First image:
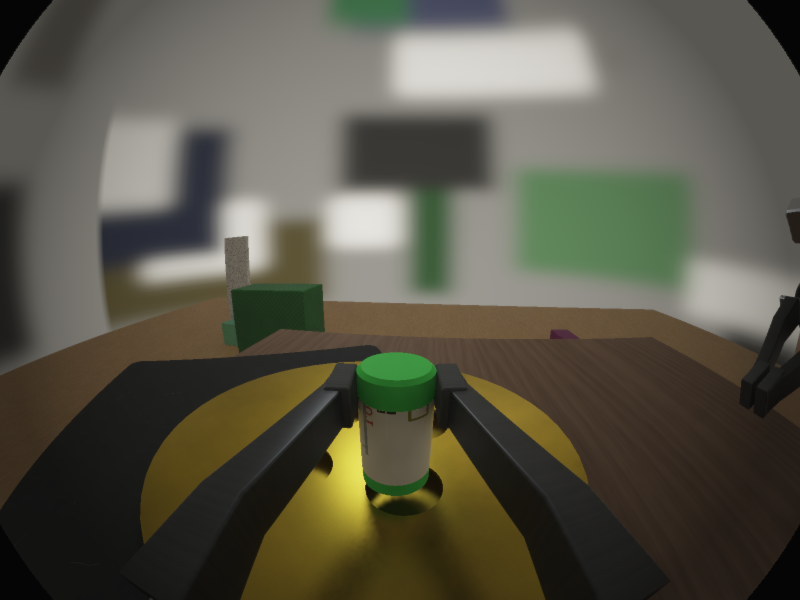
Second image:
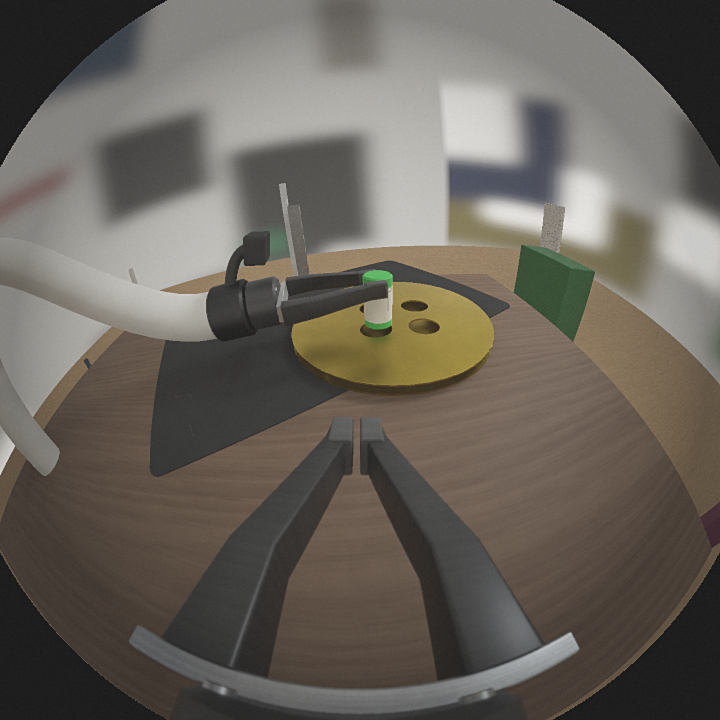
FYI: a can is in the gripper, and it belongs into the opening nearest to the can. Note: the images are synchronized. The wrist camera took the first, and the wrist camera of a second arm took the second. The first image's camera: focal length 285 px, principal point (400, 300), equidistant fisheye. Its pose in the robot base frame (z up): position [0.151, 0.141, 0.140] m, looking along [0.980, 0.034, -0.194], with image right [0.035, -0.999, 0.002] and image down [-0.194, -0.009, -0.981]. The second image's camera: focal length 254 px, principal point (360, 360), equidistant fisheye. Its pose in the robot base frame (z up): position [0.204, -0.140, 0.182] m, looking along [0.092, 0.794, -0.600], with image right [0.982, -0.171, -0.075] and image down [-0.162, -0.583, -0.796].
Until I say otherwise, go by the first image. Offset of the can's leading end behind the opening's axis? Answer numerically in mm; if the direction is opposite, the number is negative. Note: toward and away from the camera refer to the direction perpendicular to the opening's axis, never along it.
4.5

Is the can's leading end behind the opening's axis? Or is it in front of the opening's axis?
Behind

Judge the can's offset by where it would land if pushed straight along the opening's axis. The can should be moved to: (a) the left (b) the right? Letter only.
b

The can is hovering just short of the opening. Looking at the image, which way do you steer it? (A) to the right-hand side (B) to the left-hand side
A

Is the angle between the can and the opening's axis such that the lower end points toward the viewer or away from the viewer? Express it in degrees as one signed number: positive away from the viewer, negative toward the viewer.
-1

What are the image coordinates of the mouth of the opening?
(404, 486)

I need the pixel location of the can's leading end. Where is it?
(395, 475)

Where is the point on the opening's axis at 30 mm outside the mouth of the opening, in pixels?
(404, 447)

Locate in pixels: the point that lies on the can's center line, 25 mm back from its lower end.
(395, 441)

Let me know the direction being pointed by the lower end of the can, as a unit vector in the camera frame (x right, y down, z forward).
[-0.01, 0.99, 0.17]

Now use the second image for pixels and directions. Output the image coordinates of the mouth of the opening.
(376, 328)

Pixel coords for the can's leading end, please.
(378, 323)

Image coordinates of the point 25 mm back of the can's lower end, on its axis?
(378, 306)

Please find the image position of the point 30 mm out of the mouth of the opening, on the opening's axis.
(375, 308)

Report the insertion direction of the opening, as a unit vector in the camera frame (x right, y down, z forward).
[0.08, 0.80, 0.60]

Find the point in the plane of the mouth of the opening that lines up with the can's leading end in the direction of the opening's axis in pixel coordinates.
(378, 326)

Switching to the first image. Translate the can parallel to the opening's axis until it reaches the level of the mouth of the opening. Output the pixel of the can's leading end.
(395, 480)
